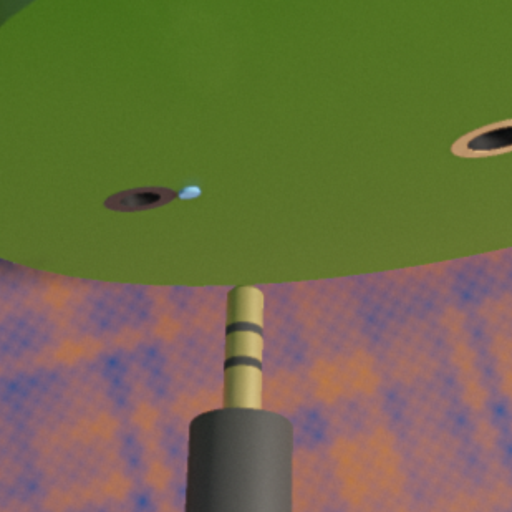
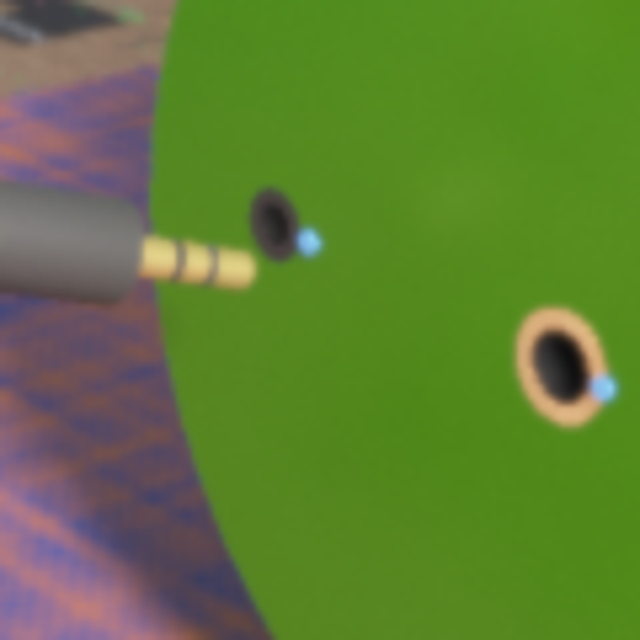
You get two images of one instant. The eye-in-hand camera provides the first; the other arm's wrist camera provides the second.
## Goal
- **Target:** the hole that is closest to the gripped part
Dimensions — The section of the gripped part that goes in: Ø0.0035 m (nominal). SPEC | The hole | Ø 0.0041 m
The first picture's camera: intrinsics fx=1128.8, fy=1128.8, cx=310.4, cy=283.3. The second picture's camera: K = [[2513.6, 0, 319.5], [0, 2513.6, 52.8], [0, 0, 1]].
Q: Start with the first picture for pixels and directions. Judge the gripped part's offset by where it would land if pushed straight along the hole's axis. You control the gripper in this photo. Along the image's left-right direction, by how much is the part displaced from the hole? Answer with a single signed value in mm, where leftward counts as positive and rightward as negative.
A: -8.6 mm
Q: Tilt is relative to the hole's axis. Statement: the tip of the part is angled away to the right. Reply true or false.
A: true
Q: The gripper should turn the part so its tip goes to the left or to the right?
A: So the tip goes to the left.
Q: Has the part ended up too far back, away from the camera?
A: No
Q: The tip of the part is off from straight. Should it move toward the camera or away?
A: toward
